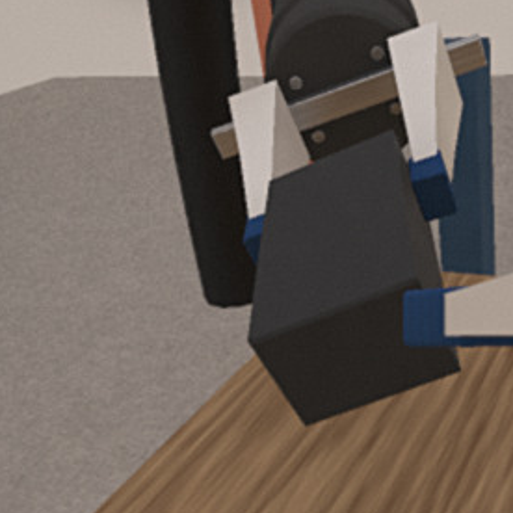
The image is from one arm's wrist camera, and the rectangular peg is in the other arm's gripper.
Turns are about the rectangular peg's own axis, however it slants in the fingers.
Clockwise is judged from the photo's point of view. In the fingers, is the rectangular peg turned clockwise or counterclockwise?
Counterclockwise
